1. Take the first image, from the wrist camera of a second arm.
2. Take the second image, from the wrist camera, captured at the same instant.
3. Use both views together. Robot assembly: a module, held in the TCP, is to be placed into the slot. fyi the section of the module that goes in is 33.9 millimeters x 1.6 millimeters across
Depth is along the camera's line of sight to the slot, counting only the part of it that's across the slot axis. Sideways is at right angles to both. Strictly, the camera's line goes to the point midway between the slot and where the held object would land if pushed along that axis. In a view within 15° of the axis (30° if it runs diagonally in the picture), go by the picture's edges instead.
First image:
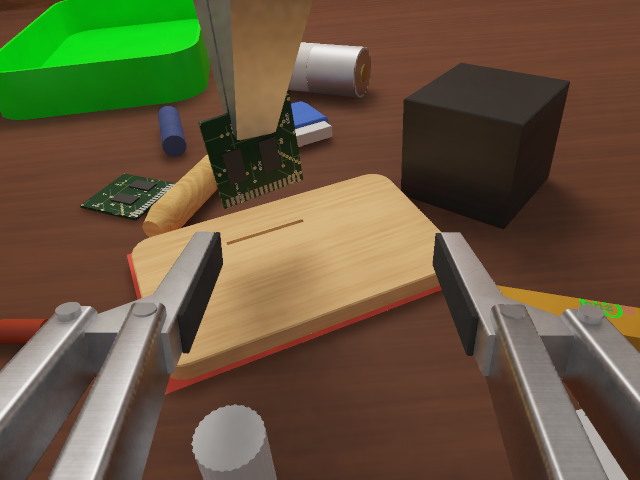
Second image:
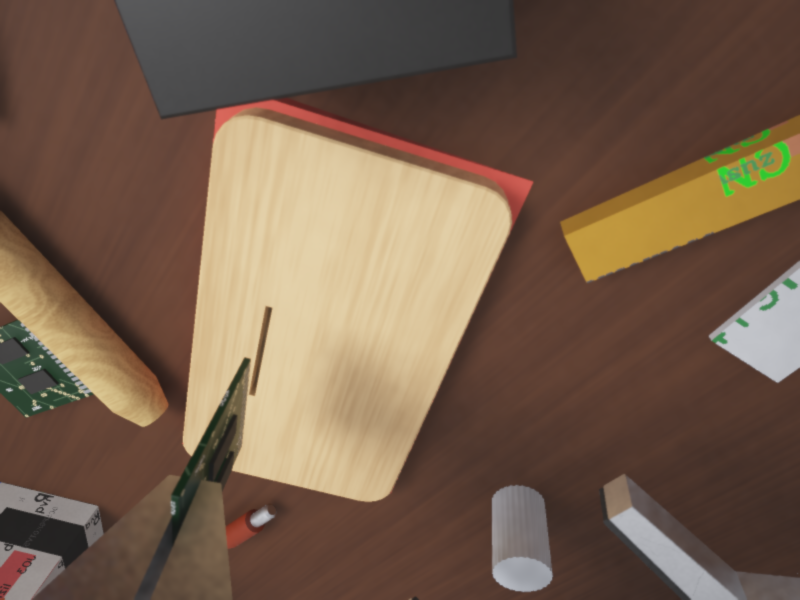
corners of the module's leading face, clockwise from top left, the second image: (244, 356), (251, 358), (242, 445), (236, 444)
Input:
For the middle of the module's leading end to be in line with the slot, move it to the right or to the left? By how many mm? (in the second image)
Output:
left, 1.3 mm
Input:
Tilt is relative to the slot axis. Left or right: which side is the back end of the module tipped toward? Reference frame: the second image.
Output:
Left
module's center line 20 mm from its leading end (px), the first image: (254, 149)
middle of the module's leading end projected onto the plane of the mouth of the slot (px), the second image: (265, 352)
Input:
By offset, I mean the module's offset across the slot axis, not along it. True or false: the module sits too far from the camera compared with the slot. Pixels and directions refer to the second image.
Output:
False
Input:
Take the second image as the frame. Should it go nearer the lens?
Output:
No
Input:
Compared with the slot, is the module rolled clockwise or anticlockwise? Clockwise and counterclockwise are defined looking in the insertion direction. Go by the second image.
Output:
anticlockwise
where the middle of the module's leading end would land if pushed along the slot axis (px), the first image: (269, 233)
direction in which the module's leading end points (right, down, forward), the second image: [0.12, -0.58, 0.81]
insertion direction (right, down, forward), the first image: [0.04, 0.75, 0.66]
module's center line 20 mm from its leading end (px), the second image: (210, 471)
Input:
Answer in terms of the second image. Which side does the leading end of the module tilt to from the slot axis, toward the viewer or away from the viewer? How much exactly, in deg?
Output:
toward, 4 degrees
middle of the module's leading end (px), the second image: (243, 404)
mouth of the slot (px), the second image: (259, 353)
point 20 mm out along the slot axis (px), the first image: (260, 193)
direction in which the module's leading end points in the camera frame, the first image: [0.12, 0.76, 0.64]
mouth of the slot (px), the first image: (265, 231)
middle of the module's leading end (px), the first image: (264, 193)
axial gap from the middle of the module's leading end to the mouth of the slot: 20.7 mm
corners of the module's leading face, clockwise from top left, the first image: (223, 207), (301, 178), (303, 180), (224, 209)
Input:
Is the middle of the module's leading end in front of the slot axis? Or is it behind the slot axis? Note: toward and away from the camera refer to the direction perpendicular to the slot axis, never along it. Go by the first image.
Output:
in front
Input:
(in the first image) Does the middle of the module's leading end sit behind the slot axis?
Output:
no
